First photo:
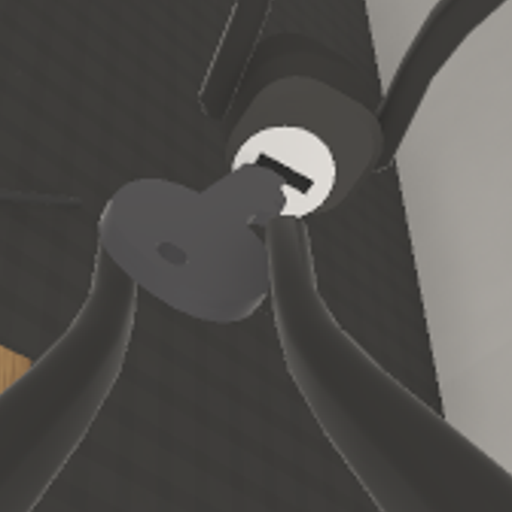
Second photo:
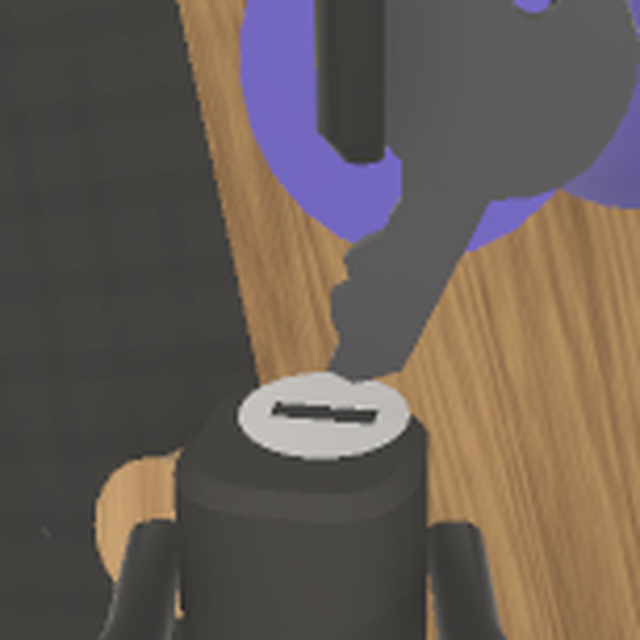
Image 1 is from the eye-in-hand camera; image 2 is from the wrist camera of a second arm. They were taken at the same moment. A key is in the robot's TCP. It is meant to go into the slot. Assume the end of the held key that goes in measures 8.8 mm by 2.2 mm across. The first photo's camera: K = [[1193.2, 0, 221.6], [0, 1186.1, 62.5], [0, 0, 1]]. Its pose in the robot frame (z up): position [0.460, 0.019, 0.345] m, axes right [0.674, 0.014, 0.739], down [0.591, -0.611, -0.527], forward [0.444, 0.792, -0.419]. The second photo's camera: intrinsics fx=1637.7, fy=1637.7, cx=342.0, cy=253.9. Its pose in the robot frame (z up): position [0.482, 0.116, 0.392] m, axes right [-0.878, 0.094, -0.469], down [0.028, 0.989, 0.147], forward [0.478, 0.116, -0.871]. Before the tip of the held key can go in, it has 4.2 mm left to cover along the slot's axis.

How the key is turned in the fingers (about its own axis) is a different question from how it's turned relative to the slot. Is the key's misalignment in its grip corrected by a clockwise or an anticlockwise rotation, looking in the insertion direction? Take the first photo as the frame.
Anticlockwise

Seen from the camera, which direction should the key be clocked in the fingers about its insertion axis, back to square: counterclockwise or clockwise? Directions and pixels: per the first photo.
counterclockwise

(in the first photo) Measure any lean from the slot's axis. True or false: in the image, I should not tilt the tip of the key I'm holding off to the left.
False

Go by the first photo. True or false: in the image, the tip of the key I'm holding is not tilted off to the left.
True

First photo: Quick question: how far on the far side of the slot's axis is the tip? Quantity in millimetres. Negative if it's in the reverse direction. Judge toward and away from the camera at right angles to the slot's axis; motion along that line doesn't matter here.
-1.0

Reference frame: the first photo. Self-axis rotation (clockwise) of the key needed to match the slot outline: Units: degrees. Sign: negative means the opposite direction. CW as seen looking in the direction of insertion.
3

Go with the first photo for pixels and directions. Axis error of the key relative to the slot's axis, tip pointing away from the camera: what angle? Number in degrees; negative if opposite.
12

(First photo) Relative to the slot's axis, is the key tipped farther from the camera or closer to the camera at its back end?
closer

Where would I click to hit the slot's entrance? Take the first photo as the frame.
(283, 173)

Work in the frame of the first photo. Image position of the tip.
(275, 180)

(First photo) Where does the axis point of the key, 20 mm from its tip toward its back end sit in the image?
(221, 222)

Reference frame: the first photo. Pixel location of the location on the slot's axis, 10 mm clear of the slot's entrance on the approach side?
(288, 204)

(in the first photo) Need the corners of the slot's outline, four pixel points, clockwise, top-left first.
(261, 151), (314, 181), (305, 194), (251, 165)

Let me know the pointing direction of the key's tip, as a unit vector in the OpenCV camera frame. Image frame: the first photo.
[0.38, -0.17, 0.91]

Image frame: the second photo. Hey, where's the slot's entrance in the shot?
(324, 413)

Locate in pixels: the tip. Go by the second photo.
(342, 372)

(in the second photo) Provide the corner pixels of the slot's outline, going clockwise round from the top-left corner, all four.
(276, 402), (378, 410), (373, 425), (269, 416)

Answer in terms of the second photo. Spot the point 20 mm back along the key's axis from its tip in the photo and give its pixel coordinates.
(442, 173)

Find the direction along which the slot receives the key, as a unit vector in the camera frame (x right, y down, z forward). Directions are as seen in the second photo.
[0.01, 0.91, 0.41]

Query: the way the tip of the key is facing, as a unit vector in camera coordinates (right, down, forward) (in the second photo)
[-0.41, 0.83, 0.37]

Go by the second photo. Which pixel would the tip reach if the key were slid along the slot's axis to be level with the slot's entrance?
(342, 414)

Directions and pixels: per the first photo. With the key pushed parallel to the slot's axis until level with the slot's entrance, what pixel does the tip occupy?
(273, 168)

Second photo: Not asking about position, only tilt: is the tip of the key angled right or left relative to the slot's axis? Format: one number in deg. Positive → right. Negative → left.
-25

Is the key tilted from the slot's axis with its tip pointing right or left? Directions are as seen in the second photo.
left
